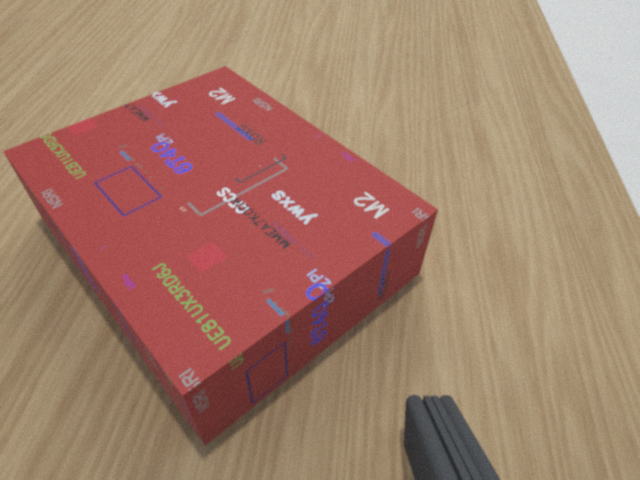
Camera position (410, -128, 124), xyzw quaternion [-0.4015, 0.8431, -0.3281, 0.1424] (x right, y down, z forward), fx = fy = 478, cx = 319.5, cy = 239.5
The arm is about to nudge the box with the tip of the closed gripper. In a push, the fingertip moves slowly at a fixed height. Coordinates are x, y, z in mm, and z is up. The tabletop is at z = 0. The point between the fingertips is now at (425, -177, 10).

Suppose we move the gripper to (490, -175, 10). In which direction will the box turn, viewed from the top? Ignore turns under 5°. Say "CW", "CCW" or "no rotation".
no rotation

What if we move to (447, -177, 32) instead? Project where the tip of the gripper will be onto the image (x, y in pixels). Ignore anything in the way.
(375, 312)

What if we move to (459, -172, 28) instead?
(322, 300)

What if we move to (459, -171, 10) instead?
(317, 338)
